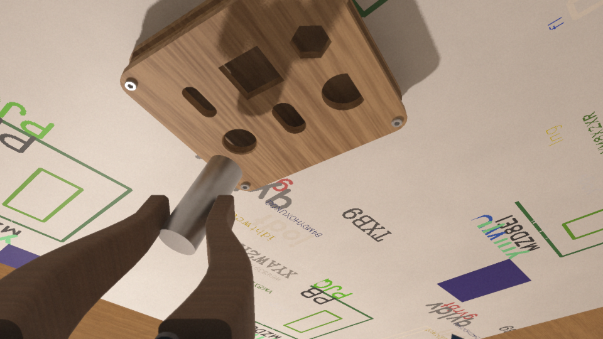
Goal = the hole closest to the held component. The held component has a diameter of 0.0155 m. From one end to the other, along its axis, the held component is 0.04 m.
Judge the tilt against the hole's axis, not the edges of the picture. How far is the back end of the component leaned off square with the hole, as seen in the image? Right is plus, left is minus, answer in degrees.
-20°
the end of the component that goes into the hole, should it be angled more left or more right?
left
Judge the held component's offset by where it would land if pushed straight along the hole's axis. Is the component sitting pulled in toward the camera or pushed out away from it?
Pulled in toward the camera, 4 mm.
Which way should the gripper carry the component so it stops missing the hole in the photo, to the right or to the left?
It should carry it to the right.
